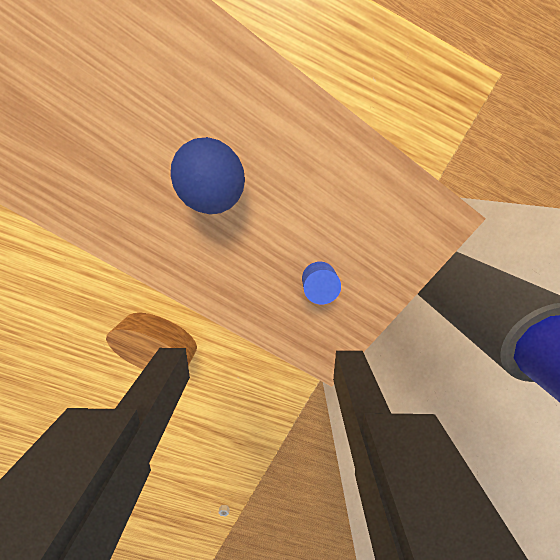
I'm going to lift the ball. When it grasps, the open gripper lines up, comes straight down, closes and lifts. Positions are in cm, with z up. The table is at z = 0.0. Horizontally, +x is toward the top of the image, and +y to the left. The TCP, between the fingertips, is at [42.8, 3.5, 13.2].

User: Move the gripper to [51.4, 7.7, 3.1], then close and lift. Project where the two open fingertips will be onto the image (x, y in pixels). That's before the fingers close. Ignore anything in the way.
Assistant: [163, 175] and [260, 176]

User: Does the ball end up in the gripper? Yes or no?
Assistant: Yes

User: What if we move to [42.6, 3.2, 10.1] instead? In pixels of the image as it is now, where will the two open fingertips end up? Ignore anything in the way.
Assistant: [210, 331] and [329, 333]

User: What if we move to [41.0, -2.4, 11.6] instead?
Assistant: [305, 370] and [432, 372]

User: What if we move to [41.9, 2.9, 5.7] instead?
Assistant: [230, 308] and [324, 309]

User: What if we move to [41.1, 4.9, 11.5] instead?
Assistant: [177, 367] and [302, 369]
